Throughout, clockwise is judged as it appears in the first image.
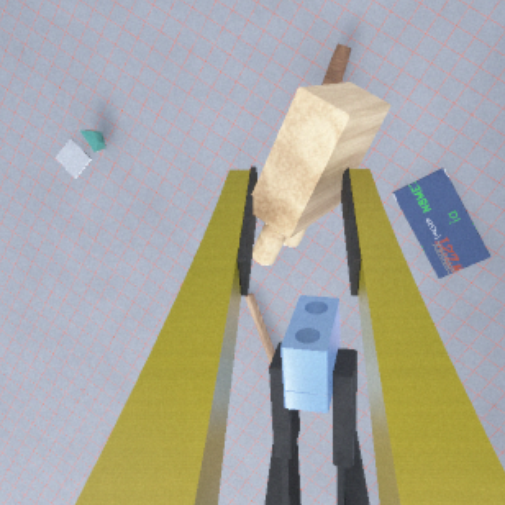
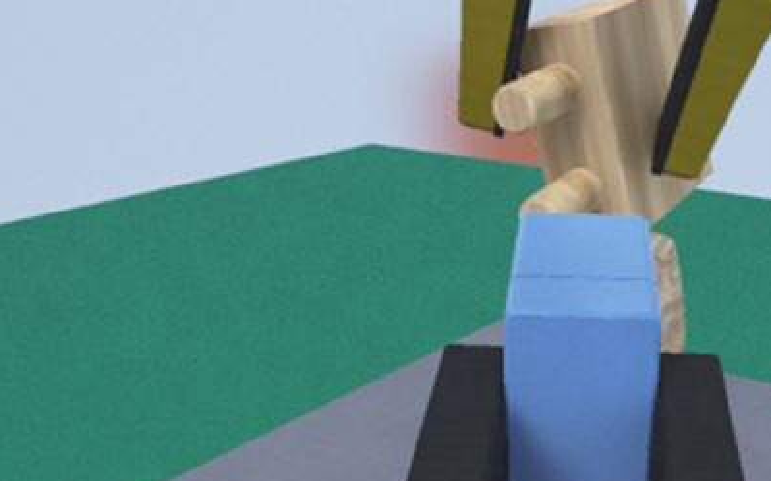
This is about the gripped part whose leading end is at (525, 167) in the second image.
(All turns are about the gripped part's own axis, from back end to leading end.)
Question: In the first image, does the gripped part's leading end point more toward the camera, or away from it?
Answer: away

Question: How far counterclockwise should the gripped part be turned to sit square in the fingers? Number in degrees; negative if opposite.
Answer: 28
